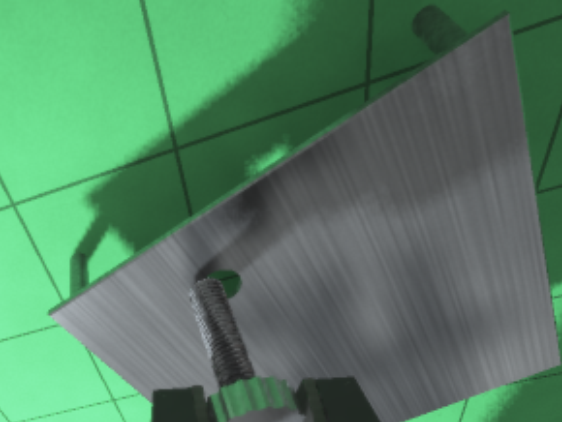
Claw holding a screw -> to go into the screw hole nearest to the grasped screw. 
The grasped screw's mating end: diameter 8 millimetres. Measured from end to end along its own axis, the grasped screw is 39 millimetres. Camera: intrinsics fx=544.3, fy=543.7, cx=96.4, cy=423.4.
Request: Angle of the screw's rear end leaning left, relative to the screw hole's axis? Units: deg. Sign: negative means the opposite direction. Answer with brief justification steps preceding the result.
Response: Tip at x=205, y=290
30 mm back along its center line: x=241, y=395
If it were straight, that would be at x=227, y=389
The difference has a component of 12.9 px right
At about 5.18 px/mm, that's 12.9 / 5.18 = 2.5 mm
Its rear end leans asin(2.5 / 30) = 5° that way, so its tip points left
Final answer: -5
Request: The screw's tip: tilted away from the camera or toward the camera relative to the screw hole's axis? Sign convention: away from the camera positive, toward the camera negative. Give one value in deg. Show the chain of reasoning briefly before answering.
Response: If it were straight, the screw would be seen about 41° from end-on
It's seen about 48° from end-on
Its rear end leans 48 - 41 = 7° away from the camera, so its tip points toward the camera
Final answer: -7
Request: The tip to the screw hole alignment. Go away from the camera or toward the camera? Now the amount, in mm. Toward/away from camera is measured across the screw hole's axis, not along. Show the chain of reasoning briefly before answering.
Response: Tip at x=205, y=290, screw hole at x=221, y=286
Gap along the axis ≈ 1.8 mm
Pushed straight in, it lands at x=204, y=285
Its miss has a component of 5.5 px toward the camera
Scale that way ≈ 3.3 px/mm
Offset = 5.5 / 3.3 = 1.7 mm
Final answer: 1.7 mm away
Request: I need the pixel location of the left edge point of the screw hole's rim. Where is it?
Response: x=201, y=291
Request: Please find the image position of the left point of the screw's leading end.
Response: x=189, y=295
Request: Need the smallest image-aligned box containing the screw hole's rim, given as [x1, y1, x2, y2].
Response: [201, 269, 241, 301]
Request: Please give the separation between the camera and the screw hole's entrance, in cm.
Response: 13.4 cm
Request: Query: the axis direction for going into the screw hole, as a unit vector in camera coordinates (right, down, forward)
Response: [-0.02, -0.80, 0.60]
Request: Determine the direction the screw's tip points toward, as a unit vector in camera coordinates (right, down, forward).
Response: [-0.14, -0.84, 0.53]
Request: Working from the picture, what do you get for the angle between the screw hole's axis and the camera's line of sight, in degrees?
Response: 41
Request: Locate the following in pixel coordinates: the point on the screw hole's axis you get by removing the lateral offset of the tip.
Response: x=222, y=291
